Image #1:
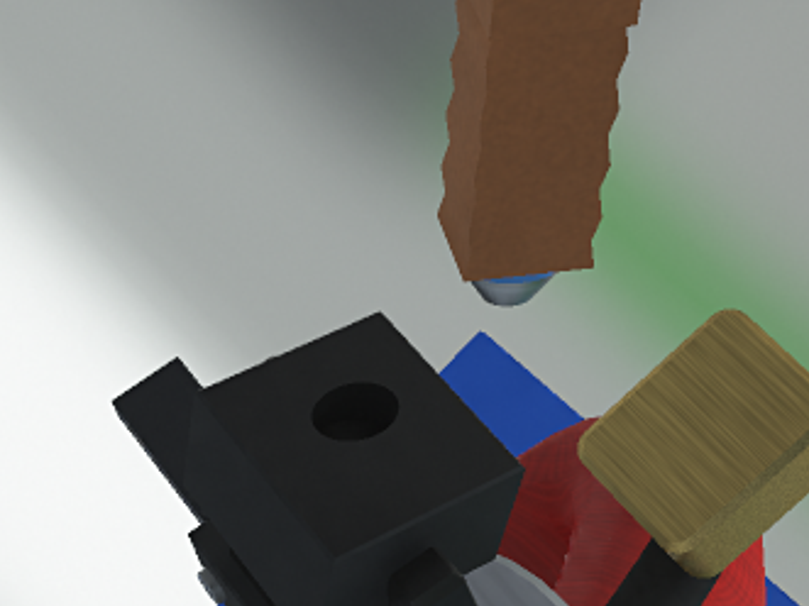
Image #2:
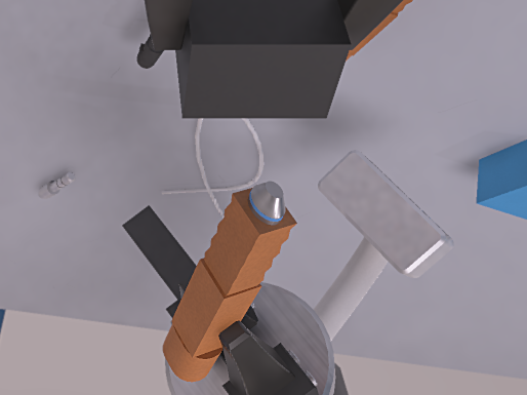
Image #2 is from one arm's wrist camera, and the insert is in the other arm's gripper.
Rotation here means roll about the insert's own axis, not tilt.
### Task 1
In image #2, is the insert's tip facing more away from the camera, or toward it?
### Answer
toward
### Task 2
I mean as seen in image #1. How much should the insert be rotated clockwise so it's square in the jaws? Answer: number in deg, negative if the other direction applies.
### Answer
7.5
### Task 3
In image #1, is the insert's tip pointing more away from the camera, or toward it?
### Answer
away
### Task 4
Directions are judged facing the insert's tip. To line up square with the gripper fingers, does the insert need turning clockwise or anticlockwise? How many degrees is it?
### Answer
anticlockwise, 7.5 degrees
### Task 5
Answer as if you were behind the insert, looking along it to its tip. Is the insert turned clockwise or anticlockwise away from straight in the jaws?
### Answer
anticlockwise
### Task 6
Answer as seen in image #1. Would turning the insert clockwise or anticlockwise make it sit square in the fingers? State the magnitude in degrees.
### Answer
clockwise, 7.5 degrees
